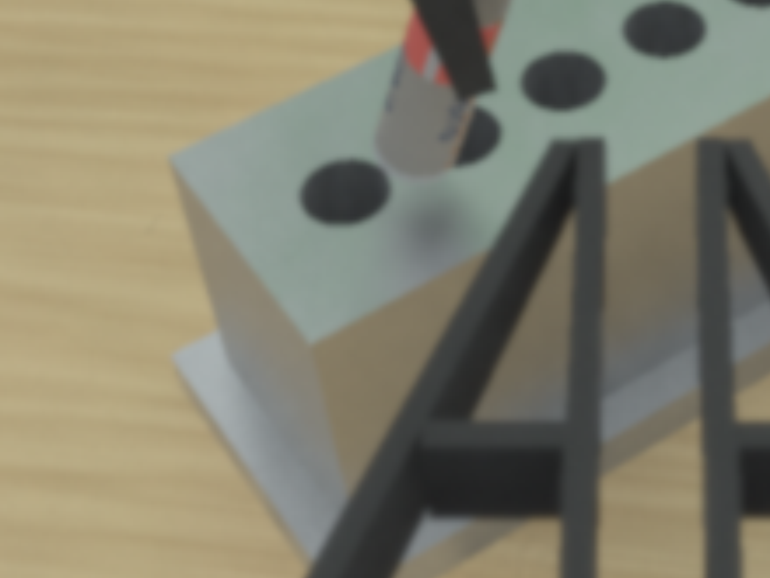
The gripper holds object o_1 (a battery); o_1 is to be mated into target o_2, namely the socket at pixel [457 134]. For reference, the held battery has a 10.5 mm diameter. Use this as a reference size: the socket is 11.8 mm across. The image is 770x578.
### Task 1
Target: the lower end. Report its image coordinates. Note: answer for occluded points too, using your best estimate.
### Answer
(413, 151)
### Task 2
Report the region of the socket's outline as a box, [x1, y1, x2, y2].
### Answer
[412, 103, 501, 167]
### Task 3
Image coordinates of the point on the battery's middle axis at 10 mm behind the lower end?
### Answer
(429, 104)
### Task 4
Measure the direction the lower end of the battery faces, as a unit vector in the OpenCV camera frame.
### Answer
[-0.28, 0.58, 0.77]
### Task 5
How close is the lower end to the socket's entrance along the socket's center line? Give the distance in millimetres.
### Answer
7 mm
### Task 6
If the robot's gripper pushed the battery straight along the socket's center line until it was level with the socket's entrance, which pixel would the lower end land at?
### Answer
(419, 186)
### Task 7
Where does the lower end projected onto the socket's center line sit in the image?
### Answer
(452, 99)
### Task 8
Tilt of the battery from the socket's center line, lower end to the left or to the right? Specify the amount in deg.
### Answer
16° left
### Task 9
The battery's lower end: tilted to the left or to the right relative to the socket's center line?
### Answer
left
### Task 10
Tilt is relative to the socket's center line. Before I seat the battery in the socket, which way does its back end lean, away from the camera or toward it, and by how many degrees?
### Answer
Toward the camera, by 10 degrees.
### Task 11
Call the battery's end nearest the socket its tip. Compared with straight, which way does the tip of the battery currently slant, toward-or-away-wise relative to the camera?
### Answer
Away from the camera
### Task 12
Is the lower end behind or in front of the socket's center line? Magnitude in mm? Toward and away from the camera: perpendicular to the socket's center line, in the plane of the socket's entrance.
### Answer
8 mm in front
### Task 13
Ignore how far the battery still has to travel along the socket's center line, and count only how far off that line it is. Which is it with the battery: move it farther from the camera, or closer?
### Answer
Move it farther from the camera, 8 mm.
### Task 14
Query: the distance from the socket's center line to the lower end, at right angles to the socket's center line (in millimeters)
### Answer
10
